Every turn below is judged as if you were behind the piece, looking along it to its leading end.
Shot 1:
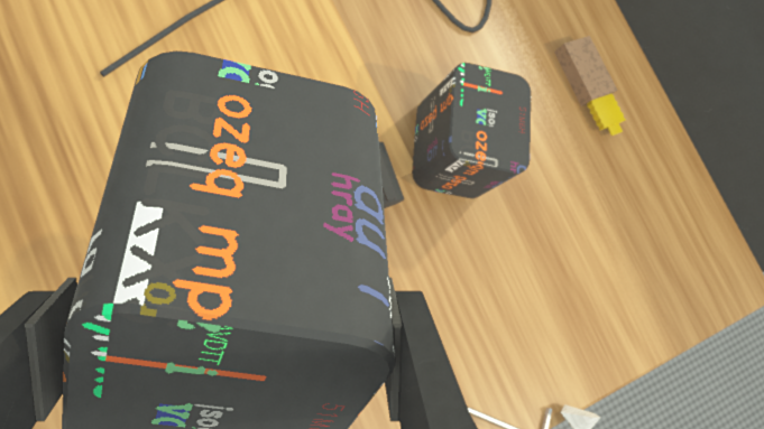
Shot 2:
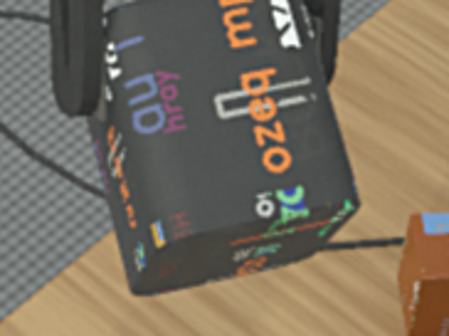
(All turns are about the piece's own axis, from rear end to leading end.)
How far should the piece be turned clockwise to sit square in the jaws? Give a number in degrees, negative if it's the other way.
-16
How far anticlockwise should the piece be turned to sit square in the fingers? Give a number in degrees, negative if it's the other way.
16
